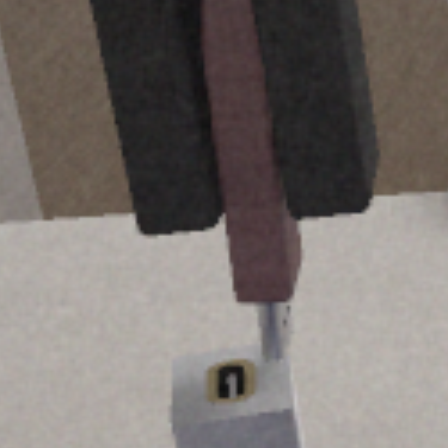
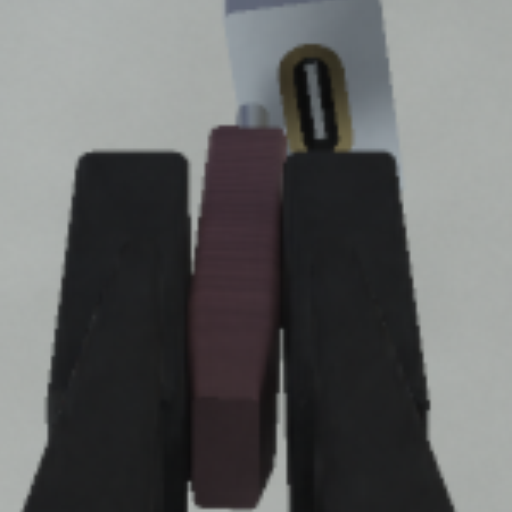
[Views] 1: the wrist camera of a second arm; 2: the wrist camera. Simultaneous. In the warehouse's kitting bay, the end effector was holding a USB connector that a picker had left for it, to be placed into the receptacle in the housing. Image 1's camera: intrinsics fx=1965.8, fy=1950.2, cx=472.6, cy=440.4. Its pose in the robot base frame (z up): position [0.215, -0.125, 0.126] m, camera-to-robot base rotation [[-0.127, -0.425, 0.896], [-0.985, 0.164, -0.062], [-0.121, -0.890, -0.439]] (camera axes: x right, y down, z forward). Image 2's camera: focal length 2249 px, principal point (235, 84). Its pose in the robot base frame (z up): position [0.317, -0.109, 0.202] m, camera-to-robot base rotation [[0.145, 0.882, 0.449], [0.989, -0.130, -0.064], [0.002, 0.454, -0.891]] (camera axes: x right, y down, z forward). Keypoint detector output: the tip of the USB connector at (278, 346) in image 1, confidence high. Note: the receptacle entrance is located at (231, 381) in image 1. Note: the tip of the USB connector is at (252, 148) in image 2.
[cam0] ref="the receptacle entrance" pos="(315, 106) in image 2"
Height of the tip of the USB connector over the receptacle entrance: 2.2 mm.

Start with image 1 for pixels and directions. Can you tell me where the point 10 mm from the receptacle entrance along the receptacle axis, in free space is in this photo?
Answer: (213, 290)

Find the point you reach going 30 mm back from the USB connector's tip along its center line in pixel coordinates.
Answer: (242, 57)

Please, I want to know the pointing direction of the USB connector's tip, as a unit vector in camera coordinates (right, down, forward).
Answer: [0.07, 0.90, 0.44]

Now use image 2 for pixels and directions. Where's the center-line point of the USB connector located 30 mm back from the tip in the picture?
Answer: (233, 367)

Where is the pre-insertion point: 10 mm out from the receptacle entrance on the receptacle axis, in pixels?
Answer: (320, 168)

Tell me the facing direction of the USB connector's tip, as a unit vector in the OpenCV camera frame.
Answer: [0.05, -0.46, 0.89]

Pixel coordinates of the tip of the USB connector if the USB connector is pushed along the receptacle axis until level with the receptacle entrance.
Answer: (252, 134)

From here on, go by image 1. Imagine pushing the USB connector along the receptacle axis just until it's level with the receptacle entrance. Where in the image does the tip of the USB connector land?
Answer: (281, 366)

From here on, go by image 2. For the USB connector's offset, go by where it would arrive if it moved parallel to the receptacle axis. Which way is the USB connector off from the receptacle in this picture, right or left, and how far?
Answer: Left, 5.1 mm

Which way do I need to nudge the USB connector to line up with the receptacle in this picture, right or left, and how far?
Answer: Right, 5.1 mm

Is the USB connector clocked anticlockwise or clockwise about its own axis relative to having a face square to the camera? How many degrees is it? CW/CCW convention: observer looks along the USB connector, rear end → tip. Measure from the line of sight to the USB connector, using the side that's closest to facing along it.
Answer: anticlockwise, 4°

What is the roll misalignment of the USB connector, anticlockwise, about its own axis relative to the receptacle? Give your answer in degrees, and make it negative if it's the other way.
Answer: -8

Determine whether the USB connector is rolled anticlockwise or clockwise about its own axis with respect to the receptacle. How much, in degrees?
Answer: clockwise, 8°

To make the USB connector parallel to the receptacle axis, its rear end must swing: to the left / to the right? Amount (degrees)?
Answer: right, 3°

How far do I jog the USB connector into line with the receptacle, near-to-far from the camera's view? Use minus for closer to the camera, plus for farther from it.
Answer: -2.3 mm

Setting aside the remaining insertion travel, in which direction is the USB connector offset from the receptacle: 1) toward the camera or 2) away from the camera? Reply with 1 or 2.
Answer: 2

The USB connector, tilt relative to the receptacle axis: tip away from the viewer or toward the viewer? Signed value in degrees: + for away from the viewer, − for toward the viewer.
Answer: 0

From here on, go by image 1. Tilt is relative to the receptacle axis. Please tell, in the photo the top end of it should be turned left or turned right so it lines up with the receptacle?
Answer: left

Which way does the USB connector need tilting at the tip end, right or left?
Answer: Right
